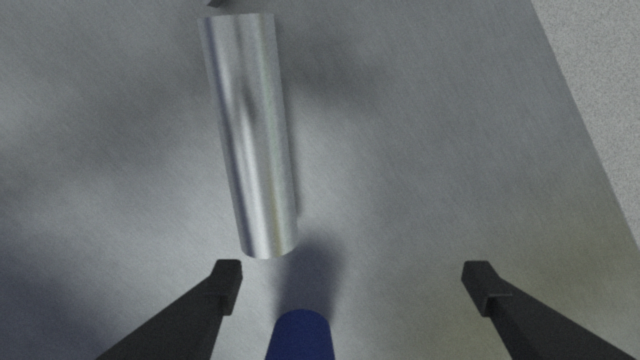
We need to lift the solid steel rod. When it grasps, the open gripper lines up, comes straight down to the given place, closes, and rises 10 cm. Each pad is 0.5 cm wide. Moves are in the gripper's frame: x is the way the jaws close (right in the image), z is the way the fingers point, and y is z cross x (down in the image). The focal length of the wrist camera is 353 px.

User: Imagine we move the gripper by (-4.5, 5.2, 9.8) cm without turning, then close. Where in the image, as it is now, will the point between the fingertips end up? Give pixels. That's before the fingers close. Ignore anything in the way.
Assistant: (261, 239)

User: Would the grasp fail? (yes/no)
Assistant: yes

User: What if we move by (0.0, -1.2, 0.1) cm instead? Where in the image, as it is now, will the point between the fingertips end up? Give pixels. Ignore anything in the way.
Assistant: (353, 234)

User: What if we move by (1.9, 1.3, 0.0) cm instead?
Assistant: (412, 304)

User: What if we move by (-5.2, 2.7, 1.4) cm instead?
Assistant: (201, 307)

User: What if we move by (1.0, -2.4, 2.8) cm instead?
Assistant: (376, 162)

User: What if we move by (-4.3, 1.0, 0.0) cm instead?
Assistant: (210, 296)

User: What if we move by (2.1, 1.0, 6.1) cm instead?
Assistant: (385, 206)

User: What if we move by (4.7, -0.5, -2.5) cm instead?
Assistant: (568, 320)
